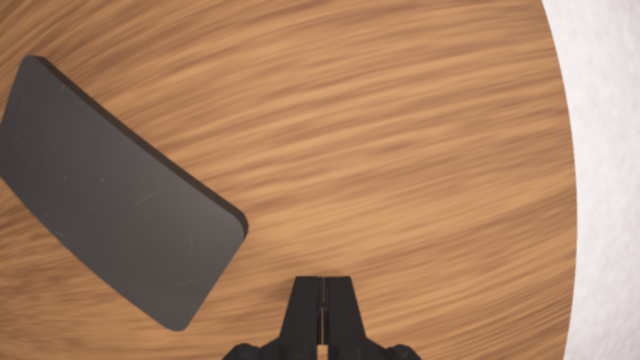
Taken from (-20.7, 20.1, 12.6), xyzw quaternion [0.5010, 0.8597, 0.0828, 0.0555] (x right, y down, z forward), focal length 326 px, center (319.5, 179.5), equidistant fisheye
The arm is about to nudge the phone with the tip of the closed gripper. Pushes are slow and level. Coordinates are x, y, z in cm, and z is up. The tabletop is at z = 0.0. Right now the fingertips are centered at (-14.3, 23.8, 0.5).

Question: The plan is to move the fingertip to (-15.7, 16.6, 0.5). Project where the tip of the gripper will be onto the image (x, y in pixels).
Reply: (186, 184)

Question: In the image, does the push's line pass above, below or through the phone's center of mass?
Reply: Above it

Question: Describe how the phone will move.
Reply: It slides, and turns counterclockwise by about 15° (seen from above).
